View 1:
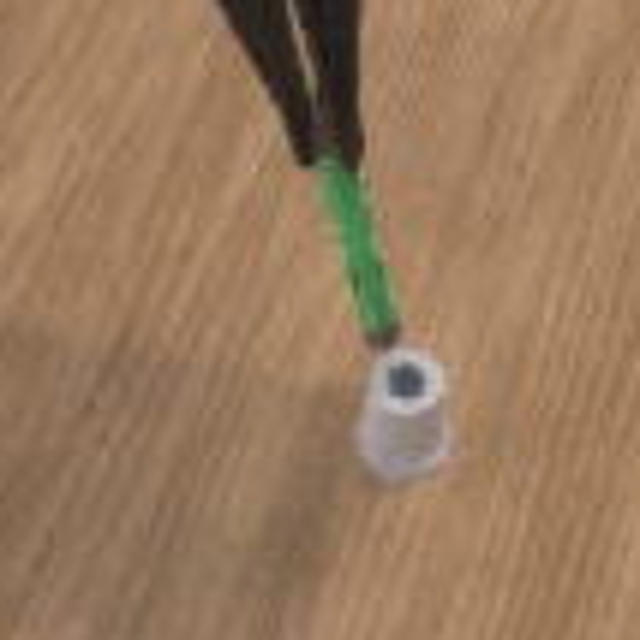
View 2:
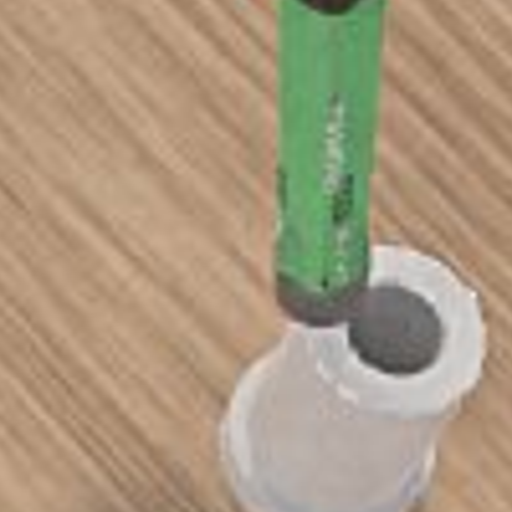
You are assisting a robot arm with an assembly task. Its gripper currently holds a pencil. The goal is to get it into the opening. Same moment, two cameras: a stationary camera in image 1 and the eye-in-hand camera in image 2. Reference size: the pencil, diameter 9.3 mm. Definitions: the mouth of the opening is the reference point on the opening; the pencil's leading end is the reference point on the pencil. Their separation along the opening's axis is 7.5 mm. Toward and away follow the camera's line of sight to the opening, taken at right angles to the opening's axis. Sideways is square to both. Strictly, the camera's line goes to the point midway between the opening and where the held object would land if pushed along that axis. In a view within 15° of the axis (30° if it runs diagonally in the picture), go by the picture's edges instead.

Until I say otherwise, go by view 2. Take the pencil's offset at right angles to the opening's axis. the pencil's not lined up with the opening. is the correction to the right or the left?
to the right
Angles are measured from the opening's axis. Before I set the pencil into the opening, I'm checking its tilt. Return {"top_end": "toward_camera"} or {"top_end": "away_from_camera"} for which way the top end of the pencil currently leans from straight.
{"top_end": "toward_camera"}
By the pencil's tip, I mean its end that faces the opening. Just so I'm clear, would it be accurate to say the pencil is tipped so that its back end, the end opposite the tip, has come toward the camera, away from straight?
Yes
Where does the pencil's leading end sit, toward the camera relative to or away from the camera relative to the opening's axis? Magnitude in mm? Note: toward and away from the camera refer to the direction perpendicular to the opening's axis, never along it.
toward, 5.0 mm
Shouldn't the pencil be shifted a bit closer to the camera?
No
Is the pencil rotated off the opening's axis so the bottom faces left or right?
right
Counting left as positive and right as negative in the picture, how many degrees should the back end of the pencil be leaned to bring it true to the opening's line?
-10°
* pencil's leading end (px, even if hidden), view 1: [384, 338]
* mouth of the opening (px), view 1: [406, 381]
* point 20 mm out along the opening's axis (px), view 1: [406, 339]
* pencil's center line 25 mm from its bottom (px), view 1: [366, 272]
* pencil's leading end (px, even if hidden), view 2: [321, 288]
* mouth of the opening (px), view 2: [396, 327]
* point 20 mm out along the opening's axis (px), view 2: [453, 231]
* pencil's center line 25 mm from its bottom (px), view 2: [325, 172]
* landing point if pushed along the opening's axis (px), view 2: [303, 323]
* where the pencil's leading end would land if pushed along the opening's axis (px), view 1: [384, 354]
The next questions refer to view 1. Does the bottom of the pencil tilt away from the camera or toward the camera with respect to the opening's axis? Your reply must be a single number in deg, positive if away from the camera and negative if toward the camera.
-9
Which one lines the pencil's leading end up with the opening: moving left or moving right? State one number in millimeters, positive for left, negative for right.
-5.4
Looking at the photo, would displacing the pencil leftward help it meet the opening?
No
